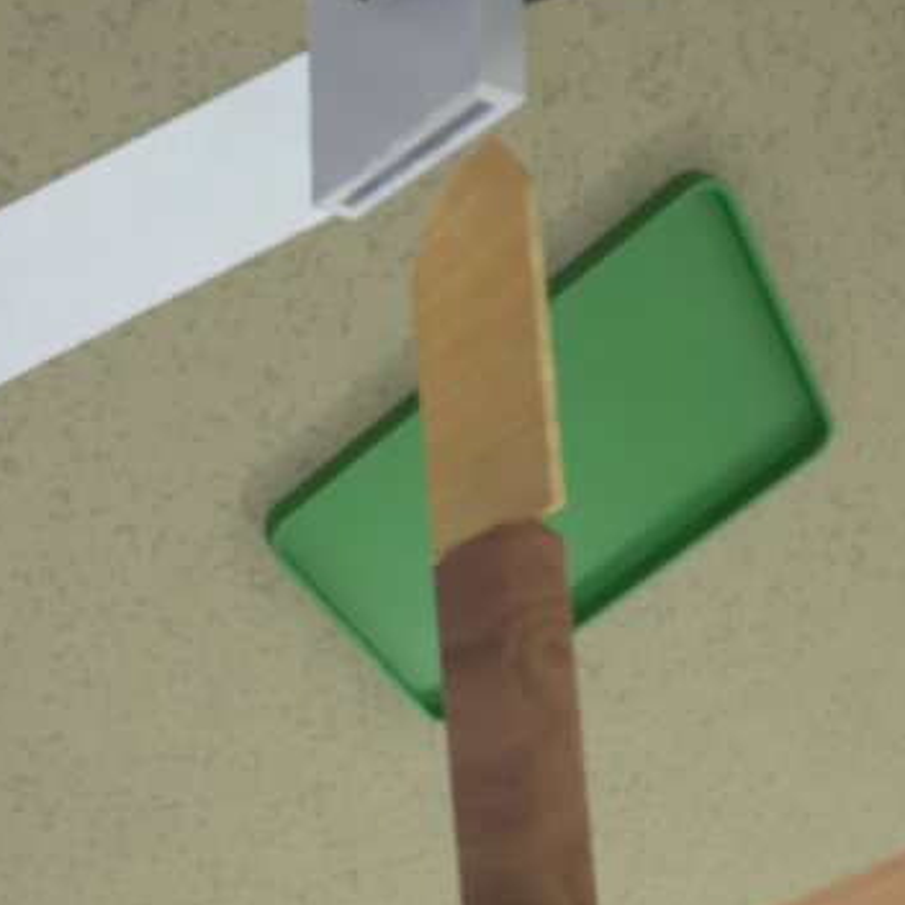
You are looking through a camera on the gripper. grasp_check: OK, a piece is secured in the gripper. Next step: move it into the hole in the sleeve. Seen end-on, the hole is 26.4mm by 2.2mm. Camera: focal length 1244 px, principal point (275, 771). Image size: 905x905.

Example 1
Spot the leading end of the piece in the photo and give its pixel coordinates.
(461, 167)

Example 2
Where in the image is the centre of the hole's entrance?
(409, 160)

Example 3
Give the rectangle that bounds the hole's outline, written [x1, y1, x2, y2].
[335, 101, 496, 210]

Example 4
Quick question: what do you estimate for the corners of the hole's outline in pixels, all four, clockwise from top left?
(335, 206), (479, 101), (496, 106), (350, 210)

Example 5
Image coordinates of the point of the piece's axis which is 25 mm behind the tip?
(481, 395)

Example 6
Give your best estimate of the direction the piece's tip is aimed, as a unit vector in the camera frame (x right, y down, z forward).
[-0.08, -1.00, 0.03]

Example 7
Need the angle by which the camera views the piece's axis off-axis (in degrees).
64

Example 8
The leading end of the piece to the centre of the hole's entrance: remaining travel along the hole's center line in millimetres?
3.2 mm

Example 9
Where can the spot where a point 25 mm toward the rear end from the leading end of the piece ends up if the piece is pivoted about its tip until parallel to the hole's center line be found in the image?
(466, 397)

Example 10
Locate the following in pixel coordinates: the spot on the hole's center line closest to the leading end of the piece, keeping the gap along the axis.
(410, 188)

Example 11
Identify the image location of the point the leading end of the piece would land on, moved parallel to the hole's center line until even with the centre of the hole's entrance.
(460, 137)

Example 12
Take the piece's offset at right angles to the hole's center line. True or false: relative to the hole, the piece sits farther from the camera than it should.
False

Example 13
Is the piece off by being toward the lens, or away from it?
Toward the lens, 3.9 mm.

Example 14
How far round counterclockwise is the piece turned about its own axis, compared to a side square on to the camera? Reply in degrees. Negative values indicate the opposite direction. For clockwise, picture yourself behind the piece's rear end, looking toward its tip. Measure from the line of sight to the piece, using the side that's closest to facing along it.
-31

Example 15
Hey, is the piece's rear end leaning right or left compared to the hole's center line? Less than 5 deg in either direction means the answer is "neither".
neither

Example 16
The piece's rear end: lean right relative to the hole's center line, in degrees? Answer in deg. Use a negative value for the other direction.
4

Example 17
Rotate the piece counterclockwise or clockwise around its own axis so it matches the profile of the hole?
Clockwise
